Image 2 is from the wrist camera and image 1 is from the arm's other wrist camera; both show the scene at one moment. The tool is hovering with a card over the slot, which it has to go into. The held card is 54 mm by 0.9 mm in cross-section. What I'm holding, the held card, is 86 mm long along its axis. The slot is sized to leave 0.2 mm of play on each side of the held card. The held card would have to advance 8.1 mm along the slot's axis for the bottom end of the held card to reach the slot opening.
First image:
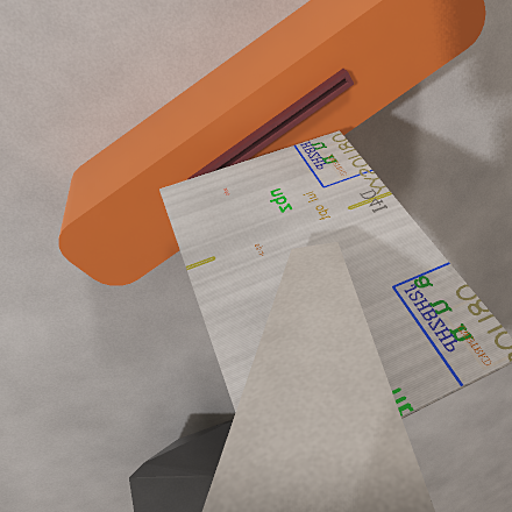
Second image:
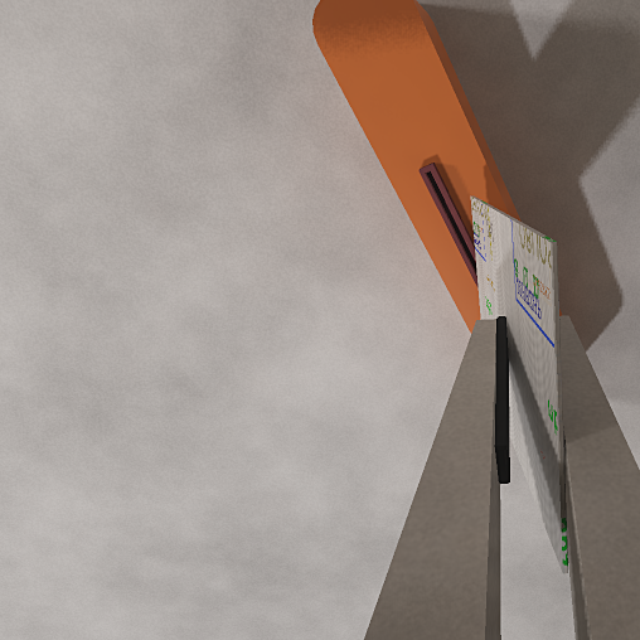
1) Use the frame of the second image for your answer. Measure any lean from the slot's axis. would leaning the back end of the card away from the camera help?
yes
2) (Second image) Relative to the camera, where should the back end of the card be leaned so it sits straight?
Away from the camera
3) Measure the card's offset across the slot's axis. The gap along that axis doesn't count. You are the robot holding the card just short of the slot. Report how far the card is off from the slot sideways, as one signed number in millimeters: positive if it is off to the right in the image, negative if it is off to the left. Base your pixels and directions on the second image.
+4.3 mm
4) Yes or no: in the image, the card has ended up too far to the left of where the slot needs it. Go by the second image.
No
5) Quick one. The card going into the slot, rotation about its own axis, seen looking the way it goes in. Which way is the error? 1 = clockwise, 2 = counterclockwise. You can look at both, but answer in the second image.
1
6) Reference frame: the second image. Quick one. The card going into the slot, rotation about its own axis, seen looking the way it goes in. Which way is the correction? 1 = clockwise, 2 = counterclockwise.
2
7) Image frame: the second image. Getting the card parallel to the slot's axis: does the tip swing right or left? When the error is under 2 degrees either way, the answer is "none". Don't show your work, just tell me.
right
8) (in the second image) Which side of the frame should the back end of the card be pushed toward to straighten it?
Left
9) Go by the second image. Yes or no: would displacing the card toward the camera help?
Yes
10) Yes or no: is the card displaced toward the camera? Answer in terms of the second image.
No
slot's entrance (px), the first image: (271, 133)
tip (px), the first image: (253, 159)
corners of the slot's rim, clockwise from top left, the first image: (198, 182), (342, 80), (344, 84), (201, 185)
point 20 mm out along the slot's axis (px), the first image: (287, 161)
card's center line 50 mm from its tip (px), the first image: (323, 279)
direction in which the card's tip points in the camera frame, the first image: [-0.44, -0.67, 0.60]
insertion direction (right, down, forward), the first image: [-0.34, -0.57, 0.75]
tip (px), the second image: (479, 289)
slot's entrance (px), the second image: (470, 257)
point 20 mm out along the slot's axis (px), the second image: (466, 277)
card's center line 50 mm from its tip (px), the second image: (512, 345)
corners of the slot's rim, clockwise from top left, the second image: (427, 176), (431, 174), (508, 328), (504, 330)
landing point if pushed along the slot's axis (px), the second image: (480, 280)
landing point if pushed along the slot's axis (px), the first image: (248, 148)
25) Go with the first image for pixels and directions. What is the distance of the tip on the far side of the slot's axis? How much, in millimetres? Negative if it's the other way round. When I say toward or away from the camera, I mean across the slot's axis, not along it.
0.9
